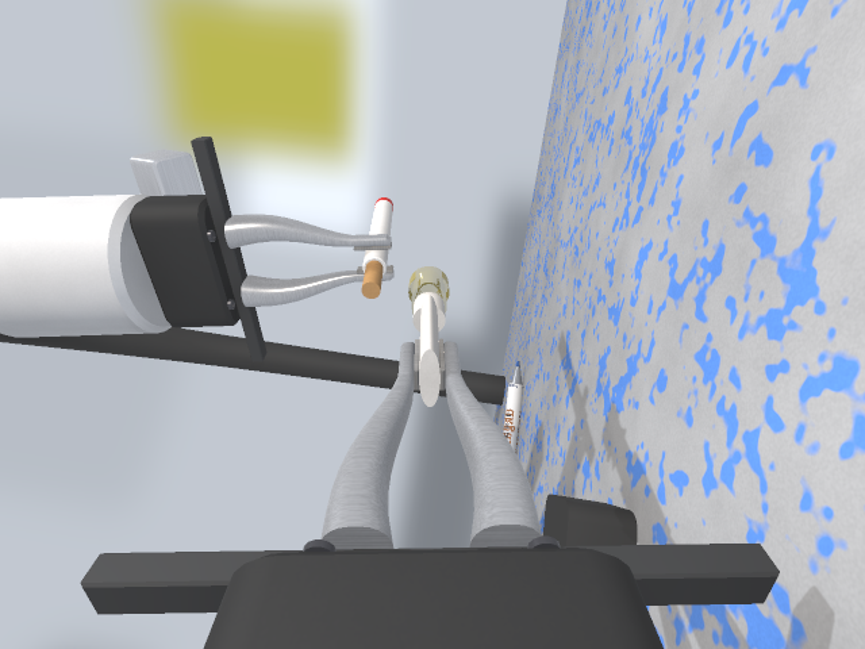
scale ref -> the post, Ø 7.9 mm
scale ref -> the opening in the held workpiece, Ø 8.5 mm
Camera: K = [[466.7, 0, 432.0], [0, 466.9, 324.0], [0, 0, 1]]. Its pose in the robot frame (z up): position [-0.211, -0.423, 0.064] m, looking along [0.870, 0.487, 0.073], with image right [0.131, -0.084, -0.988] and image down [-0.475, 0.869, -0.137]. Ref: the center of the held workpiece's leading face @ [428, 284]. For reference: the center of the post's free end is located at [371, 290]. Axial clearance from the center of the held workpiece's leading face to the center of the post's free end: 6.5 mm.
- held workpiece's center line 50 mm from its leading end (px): [429, 350]
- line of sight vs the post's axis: 28 deg
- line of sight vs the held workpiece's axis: 23 deg
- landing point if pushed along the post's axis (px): [428, 277]
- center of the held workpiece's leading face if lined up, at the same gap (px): [369, 298]
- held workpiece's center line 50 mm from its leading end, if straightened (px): [434, 359]
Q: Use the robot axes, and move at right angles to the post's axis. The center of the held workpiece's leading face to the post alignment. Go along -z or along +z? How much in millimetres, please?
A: +z, 23 mm
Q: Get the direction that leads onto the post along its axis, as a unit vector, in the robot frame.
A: [0.98, -0.04, 0.17]
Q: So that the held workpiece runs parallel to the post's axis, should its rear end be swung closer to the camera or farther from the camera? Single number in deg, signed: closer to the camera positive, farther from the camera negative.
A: -4
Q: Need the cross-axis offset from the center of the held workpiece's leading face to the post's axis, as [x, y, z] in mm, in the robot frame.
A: [-3.6, 7.8, 22.8]
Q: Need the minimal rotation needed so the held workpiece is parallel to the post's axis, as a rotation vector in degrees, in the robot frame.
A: [1, -2, -4]
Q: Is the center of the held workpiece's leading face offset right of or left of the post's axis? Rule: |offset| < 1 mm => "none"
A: right
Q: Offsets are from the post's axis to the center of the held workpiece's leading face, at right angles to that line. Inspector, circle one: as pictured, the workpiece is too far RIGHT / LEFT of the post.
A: Right
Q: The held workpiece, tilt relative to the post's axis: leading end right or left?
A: right
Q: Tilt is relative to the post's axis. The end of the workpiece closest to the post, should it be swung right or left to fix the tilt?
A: It should be swung left.
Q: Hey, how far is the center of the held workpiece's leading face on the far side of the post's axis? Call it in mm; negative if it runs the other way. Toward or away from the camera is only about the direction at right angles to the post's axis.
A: -8
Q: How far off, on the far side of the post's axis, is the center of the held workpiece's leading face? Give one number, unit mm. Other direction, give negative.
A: -8
